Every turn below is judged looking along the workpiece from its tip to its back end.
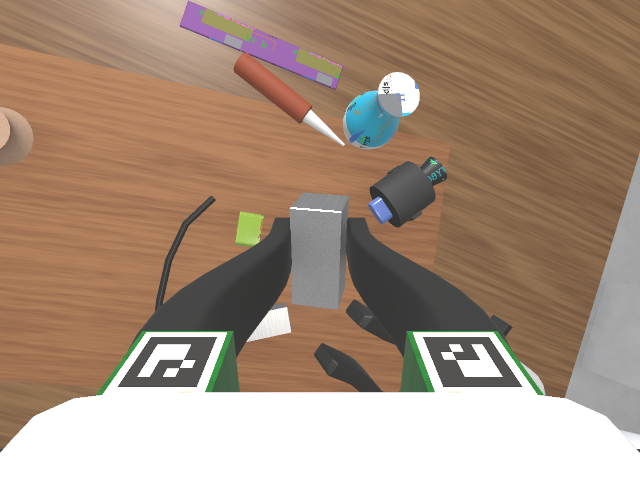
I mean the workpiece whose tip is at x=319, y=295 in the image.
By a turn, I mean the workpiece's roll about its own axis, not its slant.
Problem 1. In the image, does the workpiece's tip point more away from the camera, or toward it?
away

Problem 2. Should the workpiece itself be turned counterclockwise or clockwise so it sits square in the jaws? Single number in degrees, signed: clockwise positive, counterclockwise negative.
12
